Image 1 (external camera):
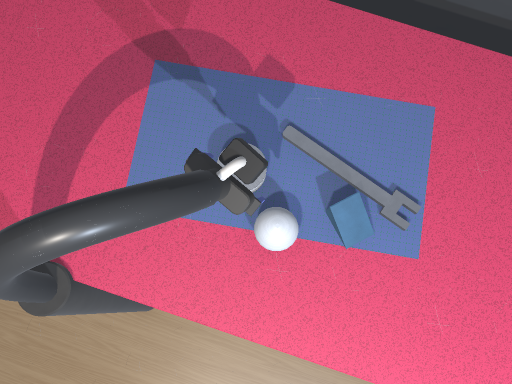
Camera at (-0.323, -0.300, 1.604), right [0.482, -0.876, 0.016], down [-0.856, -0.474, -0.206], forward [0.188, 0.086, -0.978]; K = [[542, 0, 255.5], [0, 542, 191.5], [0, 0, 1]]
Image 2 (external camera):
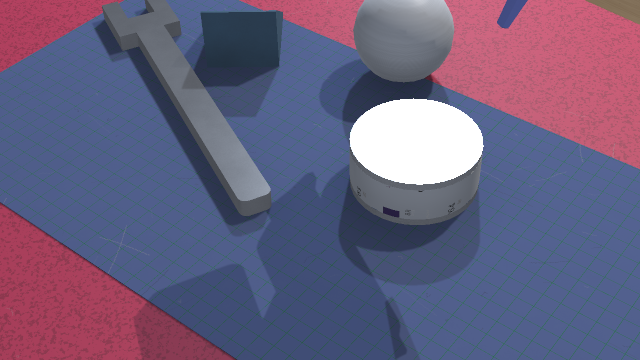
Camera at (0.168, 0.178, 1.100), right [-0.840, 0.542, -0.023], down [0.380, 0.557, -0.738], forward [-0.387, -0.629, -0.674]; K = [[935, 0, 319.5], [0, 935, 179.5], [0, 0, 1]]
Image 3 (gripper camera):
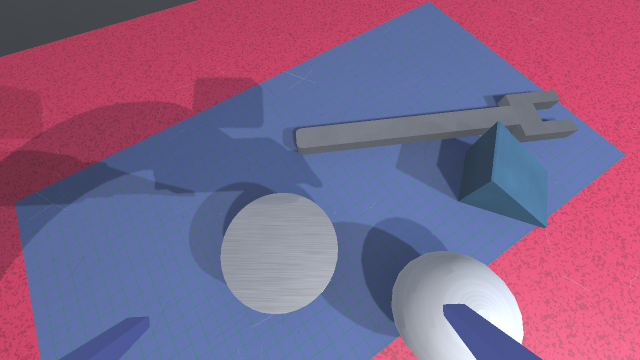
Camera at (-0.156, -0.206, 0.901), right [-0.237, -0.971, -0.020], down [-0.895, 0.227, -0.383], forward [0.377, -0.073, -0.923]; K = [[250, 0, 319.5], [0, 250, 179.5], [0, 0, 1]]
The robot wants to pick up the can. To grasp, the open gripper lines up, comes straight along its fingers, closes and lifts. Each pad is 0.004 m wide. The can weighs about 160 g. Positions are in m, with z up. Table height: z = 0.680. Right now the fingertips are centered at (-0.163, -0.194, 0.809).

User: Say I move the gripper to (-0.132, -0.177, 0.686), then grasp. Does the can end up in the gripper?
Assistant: Yes.

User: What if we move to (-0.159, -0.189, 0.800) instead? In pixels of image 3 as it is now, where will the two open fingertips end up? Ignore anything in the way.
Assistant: (150, 307) and (413, 297)

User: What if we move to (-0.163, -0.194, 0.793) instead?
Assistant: (176, 315) and (425, 305)

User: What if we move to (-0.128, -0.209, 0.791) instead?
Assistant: (209, 219) and (424, 210)

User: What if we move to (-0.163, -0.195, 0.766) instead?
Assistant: (207, 306) and (405, 298)

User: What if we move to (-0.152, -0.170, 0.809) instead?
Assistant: (76, 302) and (360, 290)

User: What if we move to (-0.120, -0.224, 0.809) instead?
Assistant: (227, 182) and (467, 171)
